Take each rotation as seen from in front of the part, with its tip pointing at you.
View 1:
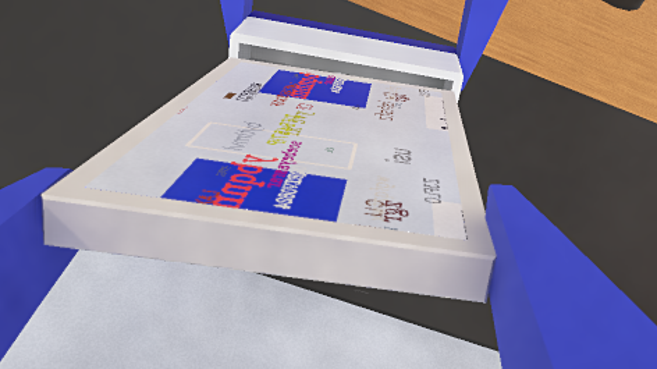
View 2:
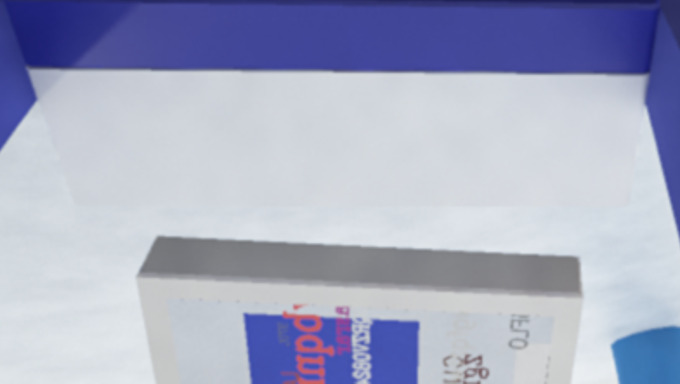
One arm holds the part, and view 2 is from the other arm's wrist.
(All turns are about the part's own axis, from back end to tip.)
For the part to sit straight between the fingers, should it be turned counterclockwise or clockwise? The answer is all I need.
Clockwise
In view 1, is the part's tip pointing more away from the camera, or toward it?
Away
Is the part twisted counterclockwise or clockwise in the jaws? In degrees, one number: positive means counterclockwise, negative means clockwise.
6
